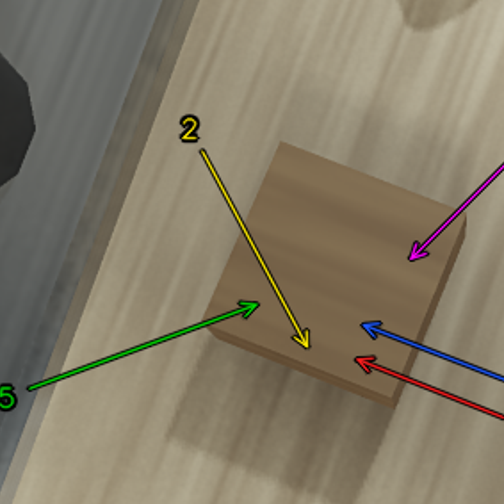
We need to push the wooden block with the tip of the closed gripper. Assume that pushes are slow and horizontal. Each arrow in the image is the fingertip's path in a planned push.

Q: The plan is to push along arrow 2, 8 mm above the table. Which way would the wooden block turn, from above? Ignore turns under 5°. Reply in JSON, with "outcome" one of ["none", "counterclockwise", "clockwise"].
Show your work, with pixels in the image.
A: The push goes from (202, 151) to (307, 346).
In the image, it goes mostly down.
The center of mass is at (338, 277).
The push's line passes left of the center of mass.
Pushing down, left of the center of mass, turns it counterclockwise.
Answer: {"outcome": "counterclockwise"}
